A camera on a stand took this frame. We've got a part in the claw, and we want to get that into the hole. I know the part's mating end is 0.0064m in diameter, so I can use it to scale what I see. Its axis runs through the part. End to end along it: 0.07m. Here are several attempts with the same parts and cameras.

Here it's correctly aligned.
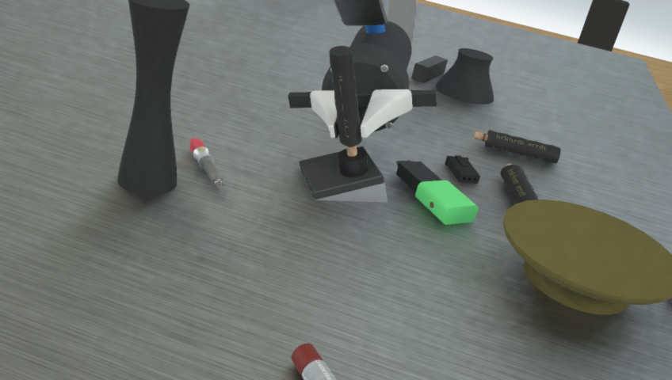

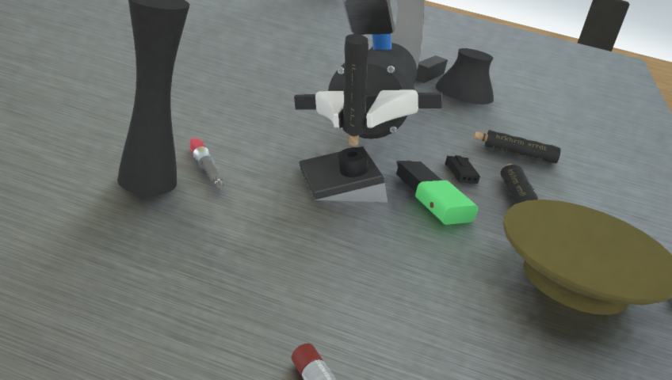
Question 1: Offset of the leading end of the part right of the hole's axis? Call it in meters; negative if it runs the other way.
+0.0016

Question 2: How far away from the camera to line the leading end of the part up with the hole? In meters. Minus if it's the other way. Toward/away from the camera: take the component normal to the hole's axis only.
-0.0027
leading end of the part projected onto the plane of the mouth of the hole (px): (354, 152)
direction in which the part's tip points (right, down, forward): [-0.01, 0.83, 0.56]
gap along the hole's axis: 0.0064 m

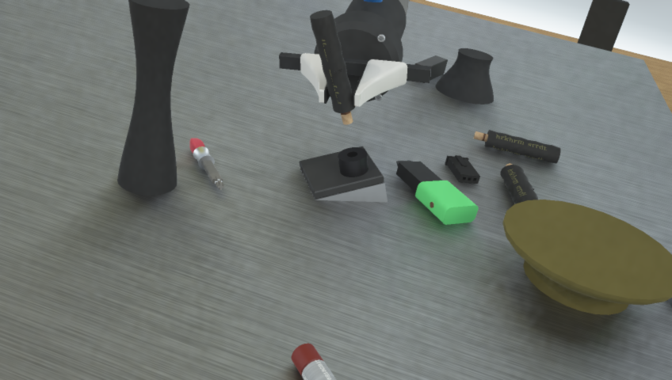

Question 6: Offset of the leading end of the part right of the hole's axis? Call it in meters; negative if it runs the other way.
-0.0004

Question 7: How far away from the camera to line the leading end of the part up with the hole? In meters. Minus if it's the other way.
-0.0018
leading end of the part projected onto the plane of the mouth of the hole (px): (351, 153)
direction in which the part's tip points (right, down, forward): [0.23, 0.84, 0.49]
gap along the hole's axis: 0.0220 m

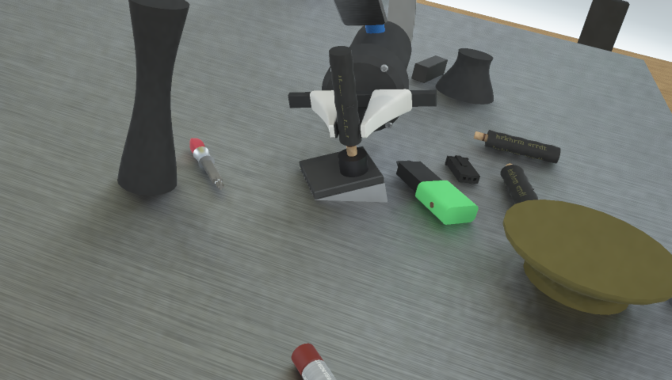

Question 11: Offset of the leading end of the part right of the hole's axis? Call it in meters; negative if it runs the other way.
0.0000

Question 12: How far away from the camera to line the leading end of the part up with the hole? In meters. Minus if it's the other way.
0.0000
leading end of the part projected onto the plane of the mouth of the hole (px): (352, 154)
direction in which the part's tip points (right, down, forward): [0.12, 0.84, 0.53]
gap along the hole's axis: 0.0002 m

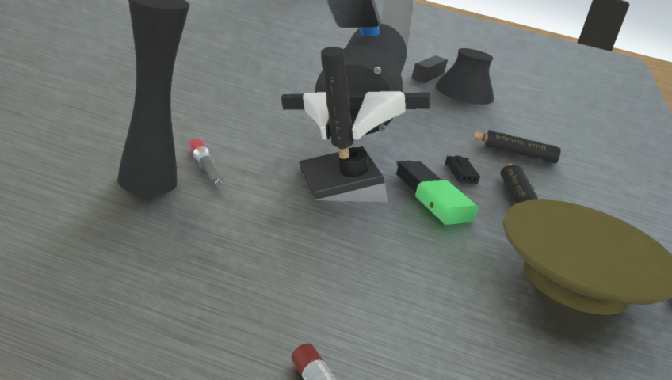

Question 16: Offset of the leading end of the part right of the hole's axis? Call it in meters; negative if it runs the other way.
-0.0053

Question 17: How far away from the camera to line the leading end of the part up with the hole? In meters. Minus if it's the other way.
+0.0031
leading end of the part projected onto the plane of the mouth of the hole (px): (344, 157)
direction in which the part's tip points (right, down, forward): [0.11, 0.85, 0.51]
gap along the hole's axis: 0.0010 m

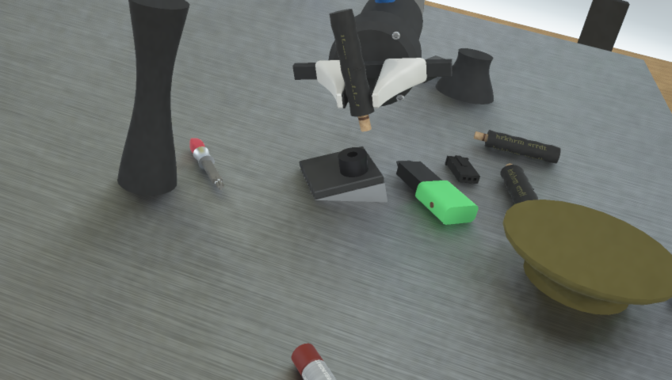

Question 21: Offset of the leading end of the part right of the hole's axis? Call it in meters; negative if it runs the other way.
+0.0101

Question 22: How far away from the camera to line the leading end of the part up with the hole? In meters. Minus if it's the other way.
+0.0212
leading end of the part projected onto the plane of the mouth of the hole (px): (370, 169)
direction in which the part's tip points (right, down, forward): [0.22, 0.93, 0.30]
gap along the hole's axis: 0.0272 m

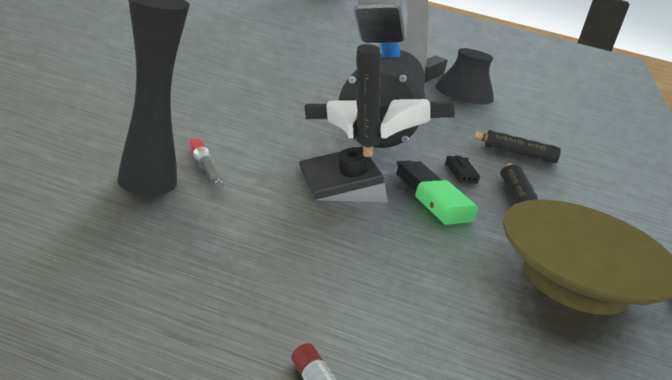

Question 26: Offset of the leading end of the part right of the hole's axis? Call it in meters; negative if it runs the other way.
+0.0099

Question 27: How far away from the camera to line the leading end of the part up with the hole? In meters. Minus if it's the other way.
+0.0053
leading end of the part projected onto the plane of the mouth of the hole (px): (368, 156)
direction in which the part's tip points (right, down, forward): [0.02, 0.85, 0.53]
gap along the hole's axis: 0.0015 m

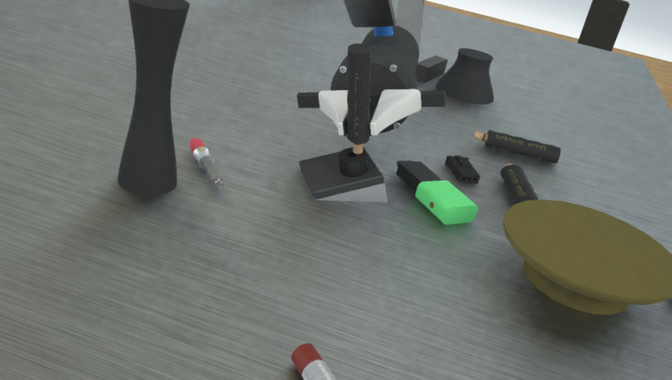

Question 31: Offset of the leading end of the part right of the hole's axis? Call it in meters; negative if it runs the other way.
+0.0037

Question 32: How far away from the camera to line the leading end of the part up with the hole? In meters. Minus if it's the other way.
-0.0020
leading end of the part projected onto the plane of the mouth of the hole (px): (357, 152)
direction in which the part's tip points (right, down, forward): [0.01, 0.83, 0.56]
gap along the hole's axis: 0.0005 m
